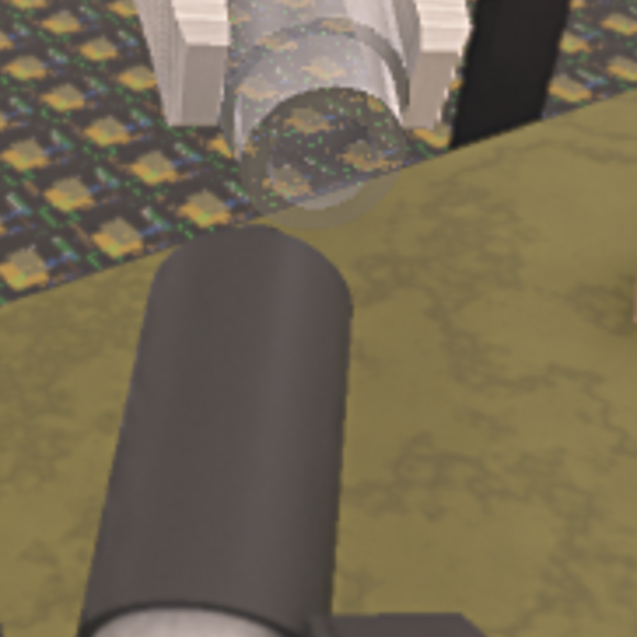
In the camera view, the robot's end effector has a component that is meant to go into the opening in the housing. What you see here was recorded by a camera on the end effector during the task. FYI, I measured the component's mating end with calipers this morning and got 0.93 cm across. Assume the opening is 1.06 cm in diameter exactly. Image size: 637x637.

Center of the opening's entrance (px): [322, 163]
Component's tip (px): [256, 259]
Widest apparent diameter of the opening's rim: 111 px
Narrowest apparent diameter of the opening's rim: 90 px
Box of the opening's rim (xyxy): [268, 114, 376, 208]
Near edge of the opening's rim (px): [318, 115]
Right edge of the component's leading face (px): [300, 256]
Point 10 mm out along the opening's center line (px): [333, 235]
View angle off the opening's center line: 39 deg
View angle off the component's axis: 41 deg
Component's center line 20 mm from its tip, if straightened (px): [273, 428]
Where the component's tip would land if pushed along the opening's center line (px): [249, 180]

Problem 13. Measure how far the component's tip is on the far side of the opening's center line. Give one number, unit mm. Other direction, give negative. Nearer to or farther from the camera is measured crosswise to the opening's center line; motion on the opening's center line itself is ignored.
0

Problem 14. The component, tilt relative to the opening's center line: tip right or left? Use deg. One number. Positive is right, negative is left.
+9

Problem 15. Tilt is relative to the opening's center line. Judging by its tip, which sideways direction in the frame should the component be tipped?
Left

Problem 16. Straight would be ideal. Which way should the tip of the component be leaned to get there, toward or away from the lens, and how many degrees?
Toward the lens, 3°
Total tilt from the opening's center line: 10 deg
